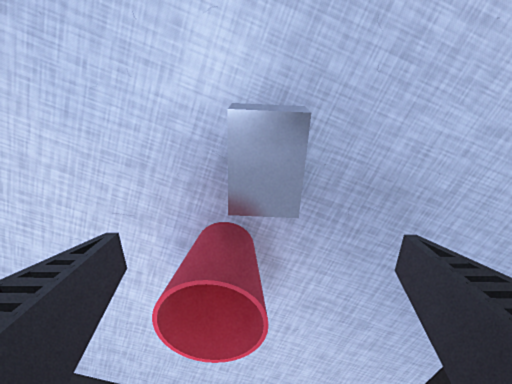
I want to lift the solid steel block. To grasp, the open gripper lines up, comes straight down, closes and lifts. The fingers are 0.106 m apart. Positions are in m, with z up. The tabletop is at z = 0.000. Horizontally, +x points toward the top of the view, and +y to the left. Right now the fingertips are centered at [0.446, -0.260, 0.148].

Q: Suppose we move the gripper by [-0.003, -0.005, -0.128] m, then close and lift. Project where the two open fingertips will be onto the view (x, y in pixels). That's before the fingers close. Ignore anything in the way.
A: [200, 156] and [332, 157]

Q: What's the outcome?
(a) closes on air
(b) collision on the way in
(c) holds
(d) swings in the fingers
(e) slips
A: c
